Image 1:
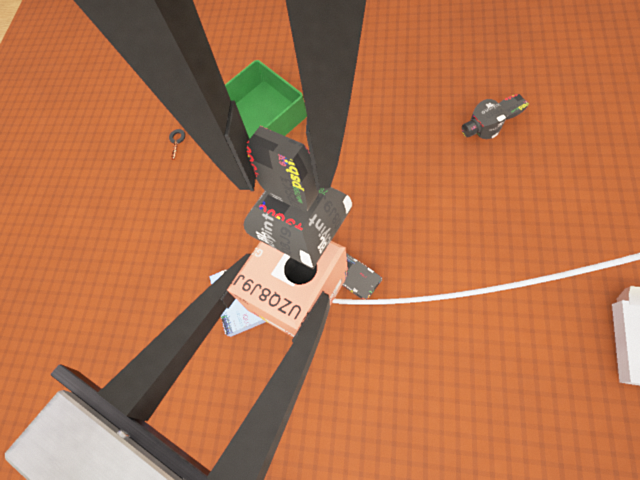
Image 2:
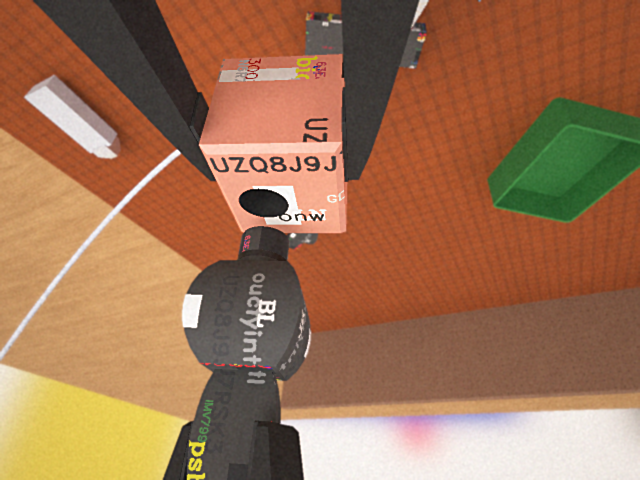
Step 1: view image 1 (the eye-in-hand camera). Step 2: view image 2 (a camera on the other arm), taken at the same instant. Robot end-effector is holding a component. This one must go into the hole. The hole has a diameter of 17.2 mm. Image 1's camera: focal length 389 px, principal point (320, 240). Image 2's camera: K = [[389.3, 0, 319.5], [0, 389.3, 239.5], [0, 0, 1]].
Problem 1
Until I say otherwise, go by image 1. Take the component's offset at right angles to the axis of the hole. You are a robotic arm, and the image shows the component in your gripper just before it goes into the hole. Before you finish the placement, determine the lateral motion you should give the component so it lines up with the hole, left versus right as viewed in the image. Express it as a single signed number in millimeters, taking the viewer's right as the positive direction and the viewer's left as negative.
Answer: -6.7 mm

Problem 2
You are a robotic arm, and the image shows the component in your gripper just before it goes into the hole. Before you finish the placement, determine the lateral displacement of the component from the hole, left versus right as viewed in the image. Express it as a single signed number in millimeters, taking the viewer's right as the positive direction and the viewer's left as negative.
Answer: +6.7 mm

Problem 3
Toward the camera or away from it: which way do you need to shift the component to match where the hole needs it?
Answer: Toward

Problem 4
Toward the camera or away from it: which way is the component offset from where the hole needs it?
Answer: Away

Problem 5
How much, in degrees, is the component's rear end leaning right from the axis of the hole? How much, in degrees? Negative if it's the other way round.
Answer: 0

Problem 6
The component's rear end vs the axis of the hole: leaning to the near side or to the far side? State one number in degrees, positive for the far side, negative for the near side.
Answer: 0

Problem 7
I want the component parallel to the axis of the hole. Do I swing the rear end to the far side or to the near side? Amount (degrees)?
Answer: 0 degrees

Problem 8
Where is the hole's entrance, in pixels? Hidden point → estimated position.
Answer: (300, 268)

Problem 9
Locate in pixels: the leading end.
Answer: (307, 247)

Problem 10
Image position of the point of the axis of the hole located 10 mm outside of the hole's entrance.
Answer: (297, 260)

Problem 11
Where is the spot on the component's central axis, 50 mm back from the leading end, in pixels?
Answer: (290, 190)

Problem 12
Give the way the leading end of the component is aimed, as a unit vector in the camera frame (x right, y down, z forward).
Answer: [0.10, 0.43, 0.90]

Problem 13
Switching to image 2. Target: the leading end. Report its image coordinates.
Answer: (265, 238)

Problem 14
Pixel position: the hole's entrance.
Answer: (263, 203)

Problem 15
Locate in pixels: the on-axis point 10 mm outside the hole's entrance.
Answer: (260, 228)

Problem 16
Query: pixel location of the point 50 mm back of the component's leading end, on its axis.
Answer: (243, 388)

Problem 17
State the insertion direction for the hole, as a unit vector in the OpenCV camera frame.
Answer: [0.05, -0.86, 0.50]

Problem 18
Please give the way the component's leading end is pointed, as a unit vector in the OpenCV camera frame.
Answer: [0.06, -0.86, 0.50]

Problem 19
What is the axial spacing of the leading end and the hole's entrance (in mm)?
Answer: 8.4 mm

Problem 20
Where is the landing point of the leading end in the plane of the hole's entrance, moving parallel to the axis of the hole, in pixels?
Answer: (268, 218)

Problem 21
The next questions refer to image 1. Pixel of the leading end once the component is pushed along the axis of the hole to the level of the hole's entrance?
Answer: (309, 253)
